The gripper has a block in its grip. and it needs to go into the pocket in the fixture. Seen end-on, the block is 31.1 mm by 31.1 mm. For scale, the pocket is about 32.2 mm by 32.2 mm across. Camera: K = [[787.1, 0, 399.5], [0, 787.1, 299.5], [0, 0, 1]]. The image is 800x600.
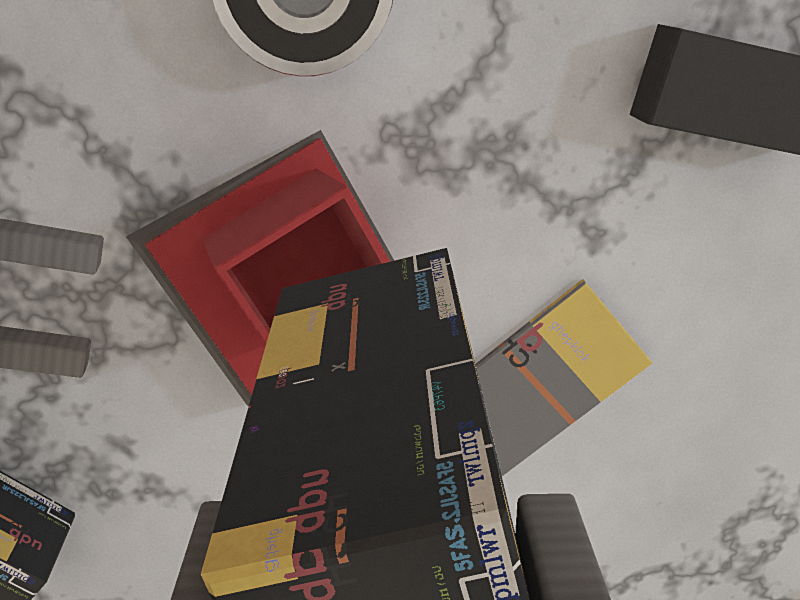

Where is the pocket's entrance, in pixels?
[320, 289]
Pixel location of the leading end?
[385, 339]
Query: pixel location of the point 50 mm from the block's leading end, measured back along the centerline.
[388, 509]
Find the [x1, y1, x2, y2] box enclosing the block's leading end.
[288, 251, 476, 420]
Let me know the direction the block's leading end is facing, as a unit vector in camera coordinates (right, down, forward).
[-0.02, -0.41, 0.91]
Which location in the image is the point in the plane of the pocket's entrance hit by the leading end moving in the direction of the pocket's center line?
[332, 281]
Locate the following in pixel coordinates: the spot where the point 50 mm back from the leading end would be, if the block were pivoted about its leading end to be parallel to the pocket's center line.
[496, 459]
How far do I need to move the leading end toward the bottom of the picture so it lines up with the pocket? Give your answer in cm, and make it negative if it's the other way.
0.16
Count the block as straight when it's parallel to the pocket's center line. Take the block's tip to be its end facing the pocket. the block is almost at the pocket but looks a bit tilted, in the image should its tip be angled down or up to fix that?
its tip should be angled down.
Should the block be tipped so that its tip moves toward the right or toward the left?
Its tip should move toward the left.
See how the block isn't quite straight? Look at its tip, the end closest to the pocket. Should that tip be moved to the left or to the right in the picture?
Left
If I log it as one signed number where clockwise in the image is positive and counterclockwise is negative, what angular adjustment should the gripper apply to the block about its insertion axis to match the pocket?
-13.3°
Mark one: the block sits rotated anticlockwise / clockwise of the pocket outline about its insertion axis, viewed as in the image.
clockwise
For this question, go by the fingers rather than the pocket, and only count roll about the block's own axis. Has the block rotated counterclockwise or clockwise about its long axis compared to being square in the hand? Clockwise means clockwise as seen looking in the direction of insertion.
Counterclockwise
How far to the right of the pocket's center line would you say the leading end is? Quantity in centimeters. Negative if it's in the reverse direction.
0.30
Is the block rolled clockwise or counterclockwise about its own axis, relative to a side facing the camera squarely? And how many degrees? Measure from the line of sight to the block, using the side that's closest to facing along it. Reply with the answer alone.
Counterclockwise, 13.8°
